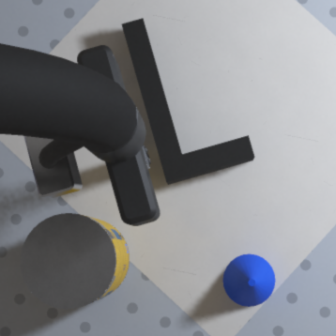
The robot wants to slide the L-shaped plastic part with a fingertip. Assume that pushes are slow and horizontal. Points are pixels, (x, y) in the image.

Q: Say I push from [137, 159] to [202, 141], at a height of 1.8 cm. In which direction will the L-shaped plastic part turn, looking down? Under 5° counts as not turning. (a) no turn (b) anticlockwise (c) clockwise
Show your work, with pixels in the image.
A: In the image, it goes mostly right.
The center of mass is at [174, 118].
The push's line passes below the center of mass.
Pushing right, below the center of mass, turns it counterclockwise.
Answer: b
